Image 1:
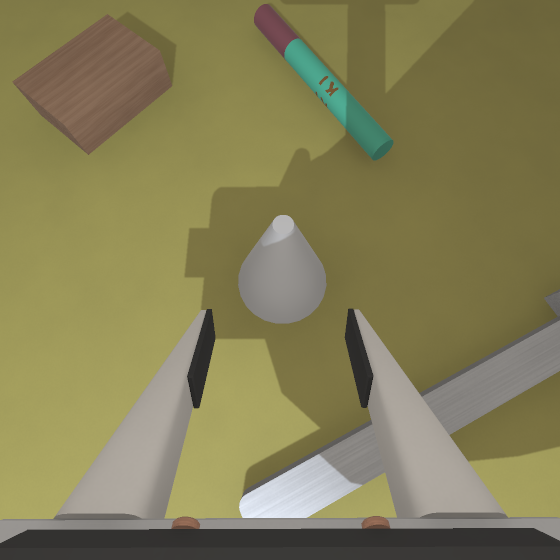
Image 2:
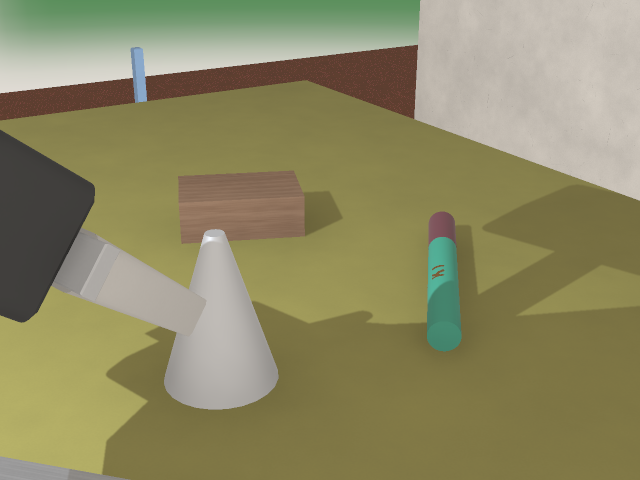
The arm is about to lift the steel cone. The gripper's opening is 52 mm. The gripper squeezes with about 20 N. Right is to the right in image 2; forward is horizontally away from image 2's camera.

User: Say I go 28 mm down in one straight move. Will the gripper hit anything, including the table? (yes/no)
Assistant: no
